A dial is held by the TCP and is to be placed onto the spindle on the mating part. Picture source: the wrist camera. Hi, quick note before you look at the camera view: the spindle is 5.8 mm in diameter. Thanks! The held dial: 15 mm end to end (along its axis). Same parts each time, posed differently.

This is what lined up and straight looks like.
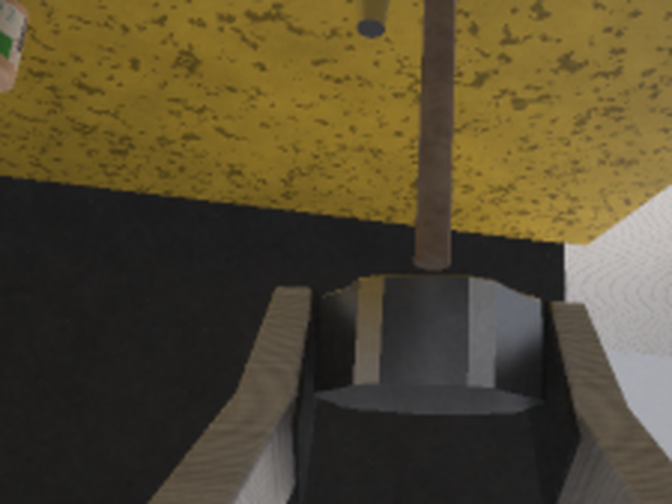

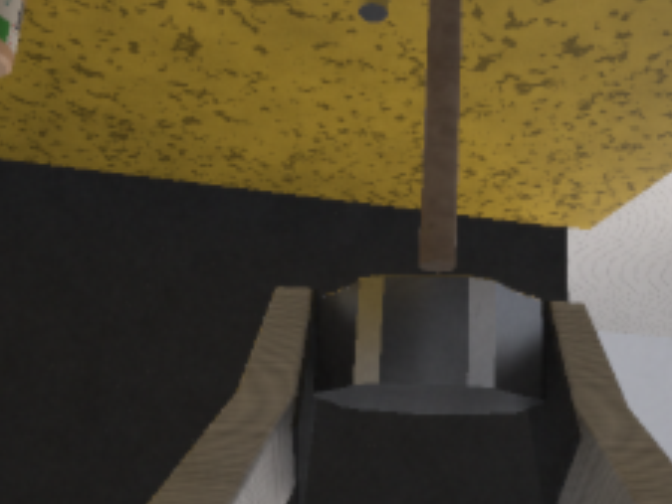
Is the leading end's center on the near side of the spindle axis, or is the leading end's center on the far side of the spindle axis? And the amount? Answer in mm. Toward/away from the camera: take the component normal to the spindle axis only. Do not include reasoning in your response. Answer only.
1 mm to the far side
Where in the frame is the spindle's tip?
[437, 266]
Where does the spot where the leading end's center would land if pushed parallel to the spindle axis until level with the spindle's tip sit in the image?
[432, 268]

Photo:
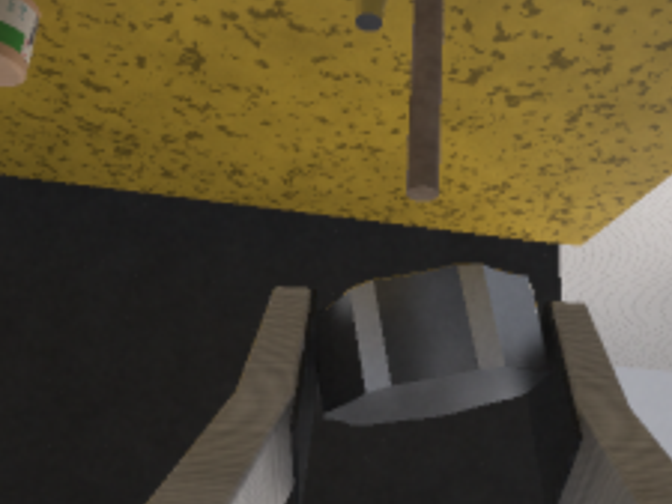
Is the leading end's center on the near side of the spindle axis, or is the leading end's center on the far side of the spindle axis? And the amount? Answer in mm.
6 mm to the near side
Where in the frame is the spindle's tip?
[422, 194]
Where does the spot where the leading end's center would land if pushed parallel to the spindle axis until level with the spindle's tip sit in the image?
[425, 177]

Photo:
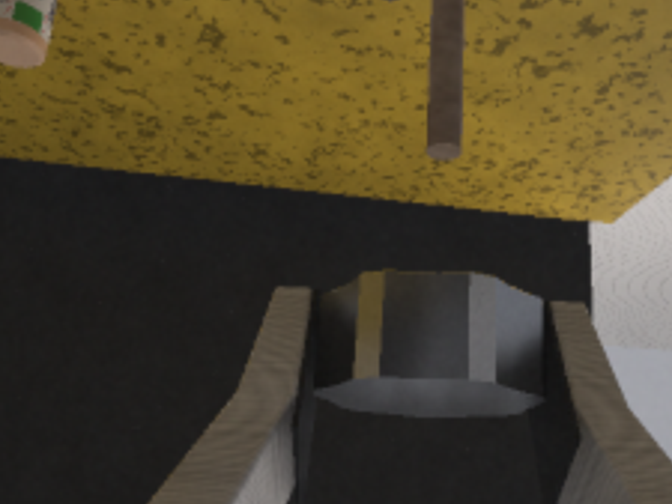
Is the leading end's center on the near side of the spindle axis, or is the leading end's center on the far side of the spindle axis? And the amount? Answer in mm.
3 mm to the far side
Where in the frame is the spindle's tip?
[443, 151]
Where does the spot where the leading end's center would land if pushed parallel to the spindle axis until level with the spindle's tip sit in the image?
[435, 160]

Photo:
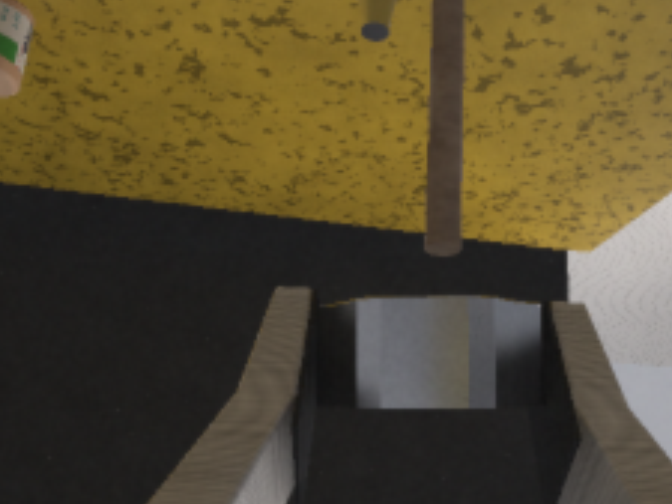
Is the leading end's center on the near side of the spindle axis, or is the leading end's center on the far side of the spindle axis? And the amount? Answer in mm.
1 mm to the far side
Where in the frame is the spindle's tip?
[442, 249]
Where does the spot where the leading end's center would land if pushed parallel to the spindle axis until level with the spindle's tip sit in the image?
[430, 251]

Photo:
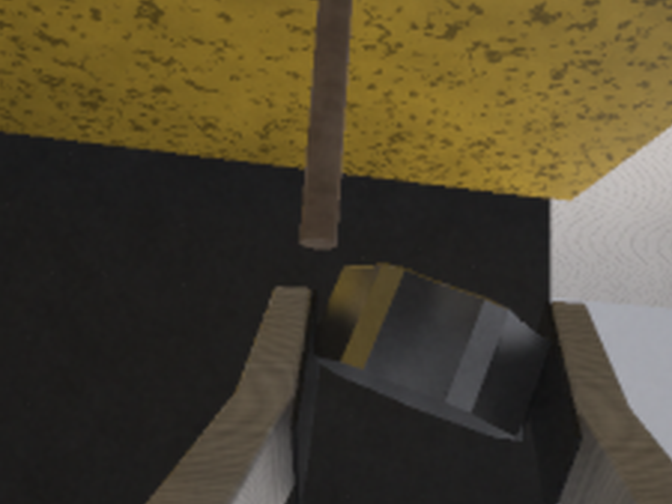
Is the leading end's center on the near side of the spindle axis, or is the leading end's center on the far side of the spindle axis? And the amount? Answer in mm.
1 mm to the far side
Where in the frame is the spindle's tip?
[318, 243]
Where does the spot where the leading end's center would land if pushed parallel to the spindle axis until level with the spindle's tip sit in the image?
[448, 252]

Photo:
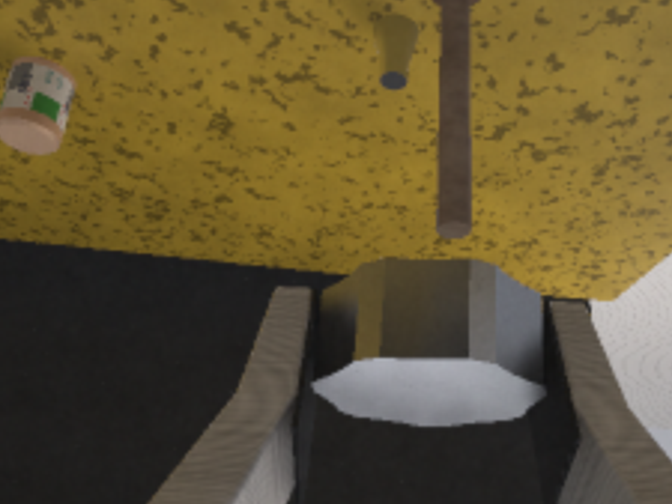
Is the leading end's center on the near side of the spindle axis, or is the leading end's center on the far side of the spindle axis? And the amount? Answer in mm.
1 mm to the near side
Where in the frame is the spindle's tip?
[453, 230]
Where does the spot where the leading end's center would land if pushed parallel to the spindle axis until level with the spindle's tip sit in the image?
[433, 229]

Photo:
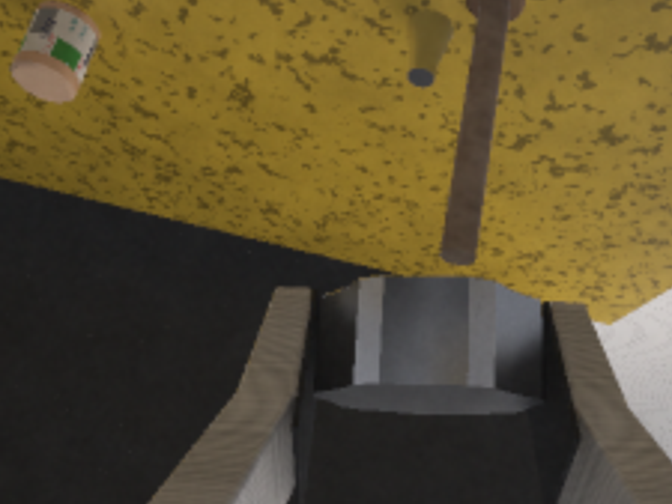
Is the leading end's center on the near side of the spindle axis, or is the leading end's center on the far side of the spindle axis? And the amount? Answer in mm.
2 mm to the far side
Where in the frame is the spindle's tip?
[457, 257]
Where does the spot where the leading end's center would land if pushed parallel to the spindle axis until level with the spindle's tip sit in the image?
[438, 259]
